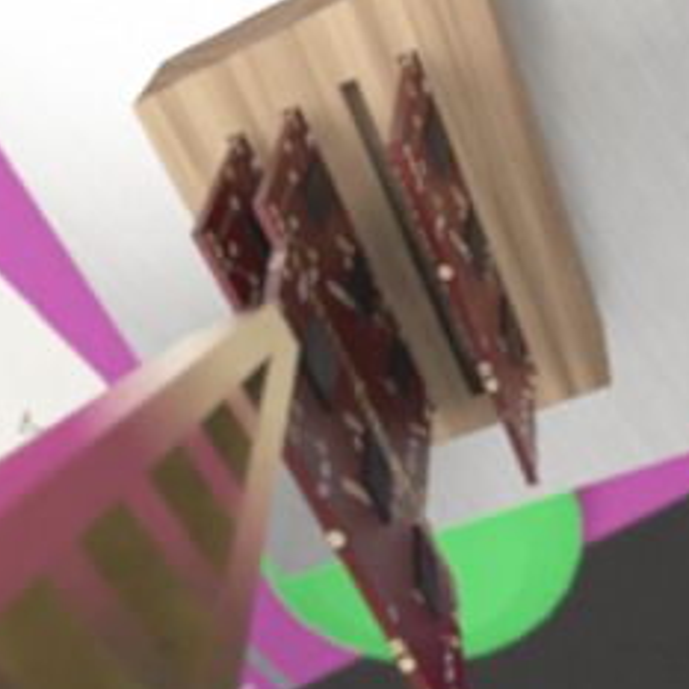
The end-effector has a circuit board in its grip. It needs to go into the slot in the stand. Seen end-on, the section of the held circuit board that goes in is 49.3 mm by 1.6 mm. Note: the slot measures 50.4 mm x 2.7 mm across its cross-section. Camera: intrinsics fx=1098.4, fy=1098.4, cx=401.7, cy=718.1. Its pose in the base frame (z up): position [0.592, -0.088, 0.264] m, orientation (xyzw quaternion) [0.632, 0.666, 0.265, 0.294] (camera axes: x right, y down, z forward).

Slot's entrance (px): [419, 254]
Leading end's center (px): [376, 429]
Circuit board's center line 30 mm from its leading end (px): [375, 567]
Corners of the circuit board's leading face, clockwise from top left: [277, 247], [290, 241], [455, 576], [444, 580]
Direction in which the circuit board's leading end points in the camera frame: [-0.02, -0.67, 0.75]
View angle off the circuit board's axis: 27.0°
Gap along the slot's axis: 45.1 mm
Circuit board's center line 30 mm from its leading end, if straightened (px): [354, 587]
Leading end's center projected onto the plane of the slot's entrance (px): [398, 266]
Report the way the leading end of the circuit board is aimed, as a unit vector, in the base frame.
[0.09, -0.07, -0.99]
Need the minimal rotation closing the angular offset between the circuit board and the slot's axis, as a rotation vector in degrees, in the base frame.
[4, 5, 0]
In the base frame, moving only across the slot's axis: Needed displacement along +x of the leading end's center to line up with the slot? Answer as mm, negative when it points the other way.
-2.1
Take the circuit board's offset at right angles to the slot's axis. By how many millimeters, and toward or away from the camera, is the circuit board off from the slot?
2.4 mm away from the camera.
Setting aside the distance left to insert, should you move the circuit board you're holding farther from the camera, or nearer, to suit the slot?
Nearer
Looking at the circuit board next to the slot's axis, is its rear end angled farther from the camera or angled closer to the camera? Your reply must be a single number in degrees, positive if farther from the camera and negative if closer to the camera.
-5.3
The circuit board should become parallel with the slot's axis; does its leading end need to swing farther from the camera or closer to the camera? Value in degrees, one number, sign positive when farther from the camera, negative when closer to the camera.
-5.3
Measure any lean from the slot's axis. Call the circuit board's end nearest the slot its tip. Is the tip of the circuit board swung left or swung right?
It's swung left.
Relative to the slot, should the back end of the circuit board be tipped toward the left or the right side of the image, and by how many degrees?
Toward the left side, 3.7 degrees
